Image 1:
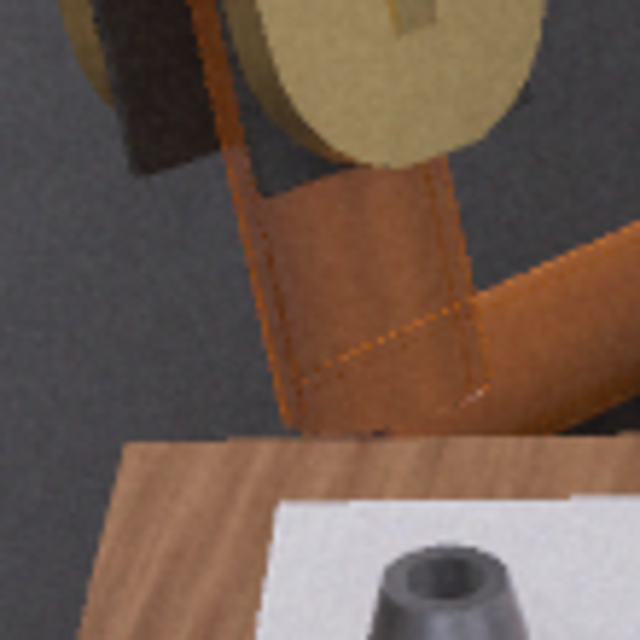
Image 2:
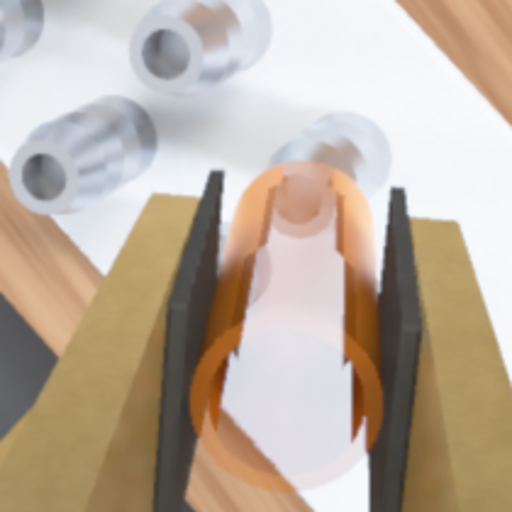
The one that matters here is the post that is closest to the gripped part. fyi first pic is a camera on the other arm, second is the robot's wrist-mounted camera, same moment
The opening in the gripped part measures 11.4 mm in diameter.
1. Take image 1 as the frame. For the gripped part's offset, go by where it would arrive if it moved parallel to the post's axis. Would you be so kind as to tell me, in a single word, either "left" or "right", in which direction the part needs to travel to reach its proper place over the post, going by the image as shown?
right

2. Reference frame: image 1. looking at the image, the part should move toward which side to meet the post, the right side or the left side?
the right side

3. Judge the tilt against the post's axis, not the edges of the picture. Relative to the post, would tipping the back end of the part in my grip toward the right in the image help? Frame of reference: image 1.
Yes

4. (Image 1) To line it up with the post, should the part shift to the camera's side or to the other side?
the camera's side

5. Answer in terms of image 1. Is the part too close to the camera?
No.

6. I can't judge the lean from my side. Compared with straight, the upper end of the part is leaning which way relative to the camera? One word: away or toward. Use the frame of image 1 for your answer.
away
